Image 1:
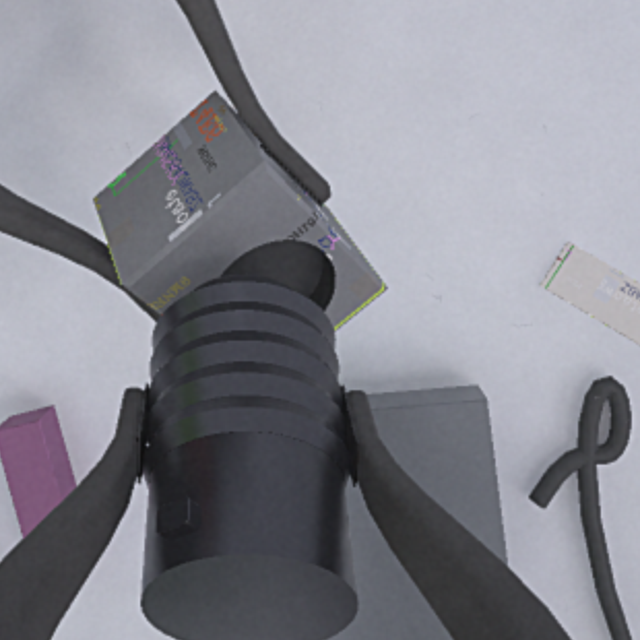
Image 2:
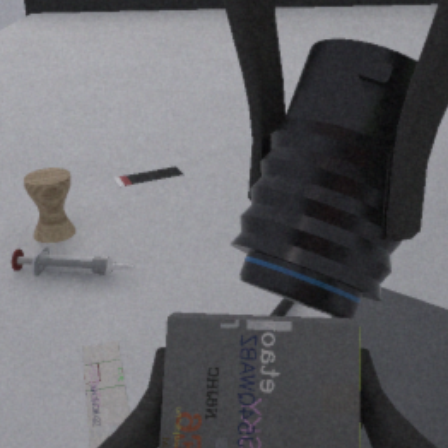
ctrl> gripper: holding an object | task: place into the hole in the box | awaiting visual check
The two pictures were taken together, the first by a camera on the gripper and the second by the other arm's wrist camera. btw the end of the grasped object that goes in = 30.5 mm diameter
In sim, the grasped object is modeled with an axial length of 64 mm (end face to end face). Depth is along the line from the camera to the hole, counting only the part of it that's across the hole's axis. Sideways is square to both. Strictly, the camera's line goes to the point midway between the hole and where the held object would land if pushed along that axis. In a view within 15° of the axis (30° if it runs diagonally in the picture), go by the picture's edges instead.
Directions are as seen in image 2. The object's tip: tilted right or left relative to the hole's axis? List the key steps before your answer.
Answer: Tip at (294, 301)
50 mm back along its center line: (358, 119)
If it were straight, that would be at (297, 113)
The difference has a component of 61.0 px right
At about 3.79 px/mm, that's 61.0 / 3.79 = 16.1 mm
Its tail end leans asin(16.1 / 50) = 19° that way, so its tip points left
Answer: left
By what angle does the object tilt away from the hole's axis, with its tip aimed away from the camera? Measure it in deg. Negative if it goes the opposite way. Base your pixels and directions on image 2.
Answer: 4
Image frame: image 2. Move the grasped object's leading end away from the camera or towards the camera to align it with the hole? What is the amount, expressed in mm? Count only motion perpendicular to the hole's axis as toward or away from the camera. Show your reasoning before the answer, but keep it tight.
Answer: Image 2: tip at (294, 301), hole at (264, 323)
Image 1: tip at (242, 318), hole at (273, 295)
Let g be the gap along the axis, d the offset away from image 2's camera, and s the offset to the right in image 2
s ≈ 7.4 mm
In image 2 it looks 5.7 mm out along the axis: 1.0 g - 0.06 d = 5.7
In image 1 it looks 1.1 mm out along the axis: 0.69 g + 0.7 d + 0.18 s = 1.1
Solving: g = 5.4 mm, d = -5.6 mm
Answer: away, 5.6 mm
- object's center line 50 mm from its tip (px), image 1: (247, 529)
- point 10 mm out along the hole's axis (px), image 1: (289, 322)
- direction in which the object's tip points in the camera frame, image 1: [0.03, -0.63, 0.77]
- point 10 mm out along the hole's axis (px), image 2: (265, 284)
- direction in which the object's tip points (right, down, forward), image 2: [-0.35, 0.92, -0.16]
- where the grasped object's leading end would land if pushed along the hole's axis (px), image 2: (293, 322)
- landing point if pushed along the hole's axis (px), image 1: (235, 303)
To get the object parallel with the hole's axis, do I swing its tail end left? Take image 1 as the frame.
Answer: no
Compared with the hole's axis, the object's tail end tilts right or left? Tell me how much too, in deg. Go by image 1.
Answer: left, 19°
